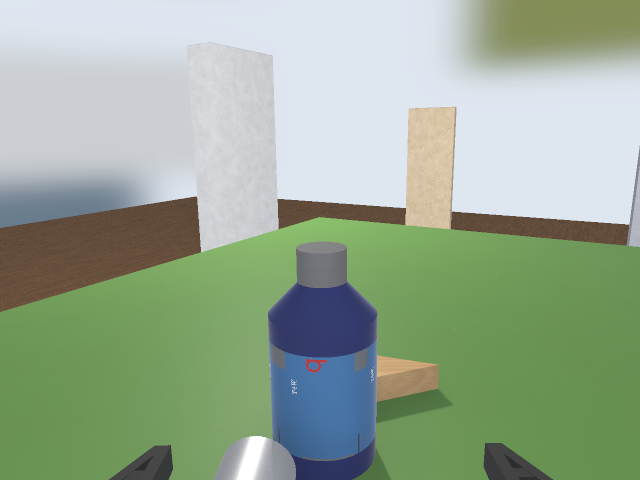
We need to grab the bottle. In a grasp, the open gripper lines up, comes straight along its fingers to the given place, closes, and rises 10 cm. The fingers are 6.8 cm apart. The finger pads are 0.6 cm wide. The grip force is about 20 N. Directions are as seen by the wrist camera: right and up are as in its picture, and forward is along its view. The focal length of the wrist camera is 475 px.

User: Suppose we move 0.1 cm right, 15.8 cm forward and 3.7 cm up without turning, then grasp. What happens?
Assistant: It's held firmly, and lifts cleanly.

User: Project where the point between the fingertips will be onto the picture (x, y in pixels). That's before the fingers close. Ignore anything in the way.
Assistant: (324, 257)

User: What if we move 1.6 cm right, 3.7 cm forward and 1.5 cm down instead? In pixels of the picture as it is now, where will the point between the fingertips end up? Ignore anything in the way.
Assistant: (381, 450)

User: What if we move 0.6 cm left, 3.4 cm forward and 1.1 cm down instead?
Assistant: (304, 441)
